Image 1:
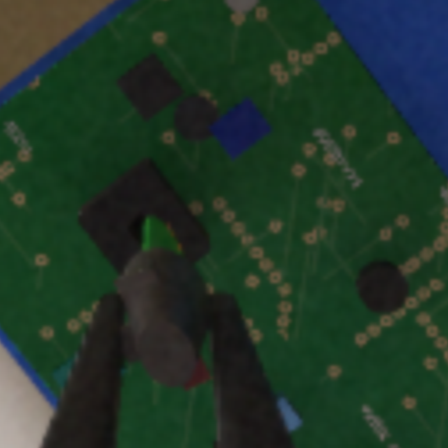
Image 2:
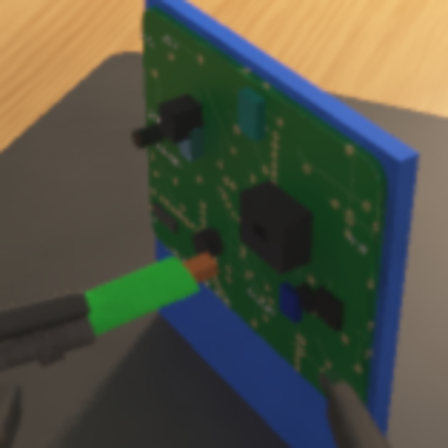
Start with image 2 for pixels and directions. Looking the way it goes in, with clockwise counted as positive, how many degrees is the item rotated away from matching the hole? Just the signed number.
+10.5
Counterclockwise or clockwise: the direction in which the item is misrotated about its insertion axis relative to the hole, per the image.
clockwise
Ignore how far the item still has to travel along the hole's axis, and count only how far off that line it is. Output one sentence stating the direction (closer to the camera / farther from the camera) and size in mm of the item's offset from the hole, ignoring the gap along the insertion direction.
The item is 3.2 mm farther from the camera.
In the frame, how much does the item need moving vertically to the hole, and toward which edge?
1.8 mm, toward the top edge
